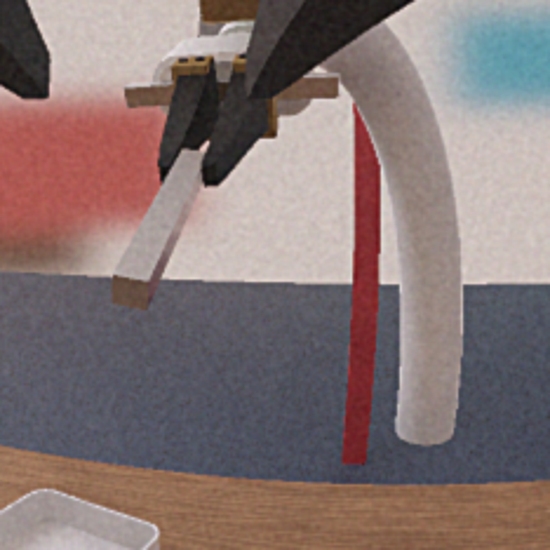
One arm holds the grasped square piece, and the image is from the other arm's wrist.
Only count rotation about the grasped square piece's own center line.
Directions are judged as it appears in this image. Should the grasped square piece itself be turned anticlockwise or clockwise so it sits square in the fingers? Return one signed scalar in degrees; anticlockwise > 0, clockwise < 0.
11

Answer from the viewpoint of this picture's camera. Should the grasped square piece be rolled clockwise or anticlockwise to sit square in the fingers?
Anticlockwise

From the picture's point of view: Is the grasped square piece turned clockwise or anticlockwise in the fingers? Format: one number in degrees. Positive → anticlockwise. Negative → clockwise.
-11

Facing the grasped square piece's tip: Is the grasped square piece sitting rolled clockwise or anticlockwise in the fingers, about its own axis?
Clockwise
